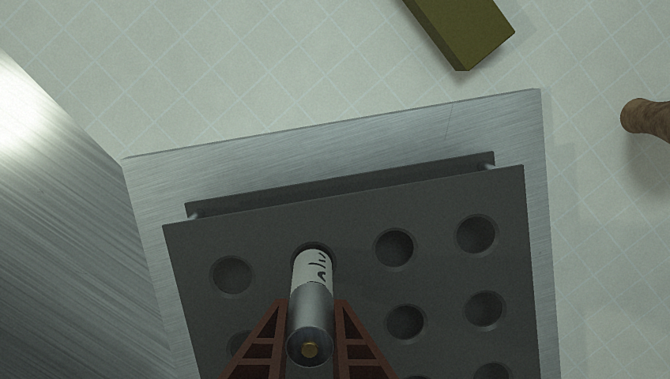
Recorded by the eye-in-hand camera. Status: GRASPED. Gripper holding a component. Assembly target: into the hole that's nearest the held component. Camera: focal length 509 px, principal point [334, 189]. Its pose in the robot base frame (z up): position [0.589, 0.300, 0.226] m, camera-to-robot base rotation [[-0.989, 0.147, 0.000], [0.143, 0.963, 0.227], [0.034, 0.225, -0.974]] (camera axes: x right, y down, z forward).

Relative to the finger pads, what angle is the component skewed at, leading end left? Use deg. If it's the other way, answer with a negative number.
-1

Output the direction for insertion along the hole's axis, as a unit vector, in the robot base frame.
[0.00, 0.00, -1.00]

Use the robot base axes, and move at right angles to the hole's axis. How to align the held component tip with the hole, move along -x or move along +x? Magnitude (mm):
0 mm

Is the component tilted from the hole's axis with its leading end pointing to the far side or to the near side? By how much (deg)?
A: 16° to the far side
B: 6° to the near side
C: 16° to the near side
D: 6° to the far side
B

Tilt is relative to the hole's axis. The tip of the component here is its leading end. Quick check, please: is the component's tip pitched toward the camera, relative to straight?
Yes

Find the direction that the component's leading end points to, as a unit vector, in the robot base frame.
[-0.02, -0.10, -0.99]

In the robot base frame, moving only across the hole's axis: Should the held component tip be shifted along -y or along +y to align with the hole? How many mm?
0 mm
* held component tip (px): [312, 265]
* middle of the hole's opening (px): [313, 263]
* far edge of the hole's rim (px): [313, 281]
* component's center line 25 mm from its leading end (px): [311, 301]
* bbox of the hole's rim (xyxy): [293, 245, 333, 281]
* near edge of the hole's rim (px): [313, 245]
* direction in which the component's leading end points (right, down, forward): [-0.02, -0.32, 0.95]
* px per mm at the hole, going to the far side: 2.5
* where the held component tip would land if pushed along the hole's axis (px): [312, 263]
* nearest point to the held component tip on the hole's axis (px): [313, 266]
